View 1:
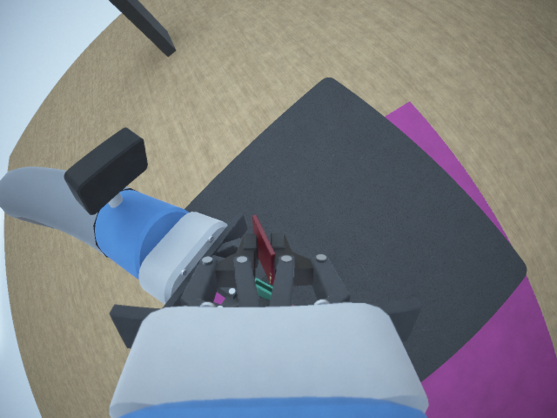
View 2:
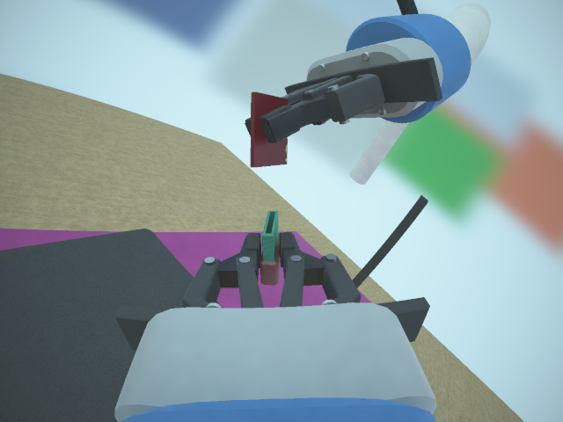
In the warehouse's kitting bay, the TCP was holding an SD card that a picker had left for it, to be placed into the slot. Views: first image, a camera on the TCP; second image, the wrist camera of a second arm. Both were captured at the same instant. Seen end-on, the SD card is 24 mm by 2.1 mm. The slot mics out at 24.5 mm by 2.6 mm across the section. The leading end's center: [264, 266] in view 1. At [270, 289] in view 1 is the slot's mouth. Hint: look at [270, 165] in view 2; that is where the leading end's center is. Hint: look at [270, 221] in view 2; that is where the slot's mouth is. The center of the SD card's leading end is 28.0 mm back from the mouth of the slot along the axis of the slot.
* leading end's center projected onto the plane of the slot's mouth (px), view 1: [270, 290]
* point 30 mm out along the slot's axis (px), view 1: [264, 264]

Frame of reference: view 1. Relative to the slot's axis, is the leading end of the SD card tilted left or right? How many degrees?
6 degrees left

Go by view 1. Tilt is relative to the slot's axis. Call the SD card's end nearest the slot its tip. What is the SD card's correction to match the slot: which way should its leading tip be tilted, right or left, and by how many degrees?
Right, 6 degrees
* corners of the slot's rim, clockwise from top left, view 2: [270, 211], [275, 211], [271, 233], [265, 233]
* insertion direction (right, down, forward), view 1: [0.10, 0.71, 0.70]
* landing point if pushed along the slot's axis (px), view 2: [271, 221]

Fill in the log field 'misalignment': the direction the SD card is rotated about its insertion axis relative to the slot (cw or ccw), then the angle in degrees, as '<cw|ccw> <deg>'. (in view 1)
cw 33

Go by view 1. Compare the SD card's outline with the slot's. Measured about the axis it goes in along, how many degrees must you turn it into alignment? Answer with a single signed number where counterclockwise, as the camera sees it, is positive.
+33 degrees

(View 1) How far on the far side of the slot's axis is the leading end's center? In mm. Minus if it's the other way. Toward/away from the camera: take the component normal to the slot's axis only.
-0.1

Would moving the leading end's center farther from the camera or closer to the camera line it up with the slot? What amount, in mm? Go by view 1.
0.1 mm farther
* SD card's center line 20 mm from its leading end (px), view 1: [263, 247]
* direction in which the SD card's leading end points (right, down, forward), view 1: [-0.03, 0.64, 0.77]
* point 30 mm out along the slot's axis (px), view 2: [269, 161]
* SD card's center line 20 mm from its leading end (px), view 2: [270, 121]

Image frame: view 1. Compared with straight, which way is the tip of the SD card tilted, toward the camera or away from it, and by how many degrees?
Away from the camera, 7°

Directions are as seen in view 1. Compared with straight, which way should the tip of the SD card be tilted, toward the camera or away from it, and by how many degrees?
Toward the camera, 7°

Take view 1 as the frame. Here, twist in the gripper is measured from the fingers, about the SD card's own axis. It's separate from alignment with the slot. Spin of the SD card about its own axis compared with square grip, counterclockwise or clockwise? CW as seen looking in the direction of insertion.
counterclockwise
